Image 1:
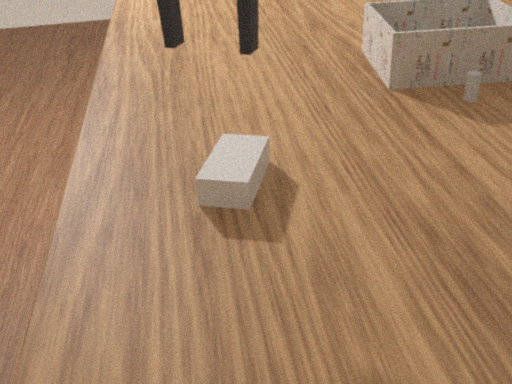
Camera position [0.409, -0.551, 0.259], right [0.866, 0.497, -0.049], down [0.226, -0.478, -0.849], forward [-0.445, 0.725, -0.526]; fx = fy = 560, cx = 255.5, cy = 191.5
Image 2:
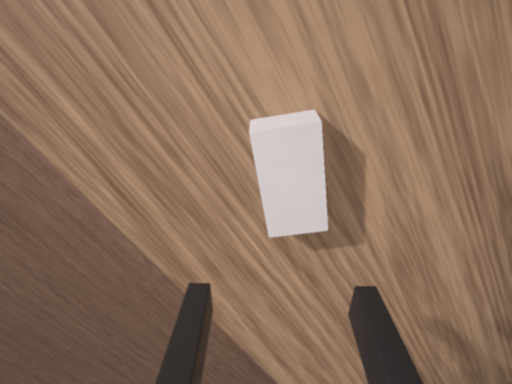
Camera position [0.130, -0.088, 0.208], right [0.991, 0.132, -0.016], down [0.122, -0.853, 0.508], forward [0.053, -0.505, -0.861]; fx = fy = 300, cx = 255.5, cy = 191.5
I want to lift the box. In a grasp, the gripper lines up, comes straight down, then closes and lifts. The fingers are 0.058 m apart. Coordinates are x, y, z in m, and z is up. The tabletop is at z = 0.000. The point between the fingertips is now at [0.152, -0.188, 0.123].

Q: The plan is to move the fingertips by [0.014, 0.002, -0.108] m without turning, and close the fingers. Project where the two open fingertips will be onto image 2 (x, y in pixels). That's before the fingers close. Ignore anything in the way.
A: [251, 177] and [331, 178]

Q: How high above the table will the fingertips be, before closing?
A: 0.015 m

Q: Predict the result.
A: It's held firmly, and lifts cleanly.

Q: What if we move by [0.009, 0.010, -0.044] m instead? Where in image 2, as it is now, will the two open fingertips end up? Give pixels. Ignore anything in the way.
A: [241, 220] and [351, 222]

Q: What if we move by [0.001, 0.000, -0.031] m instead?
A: [222, 249] and [337, 251]

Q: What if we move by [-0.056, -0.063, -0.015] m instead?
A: [108, 342] and [212, 344]

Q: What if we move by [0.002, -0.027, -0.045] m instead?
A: [223, 267] and [321, 268]
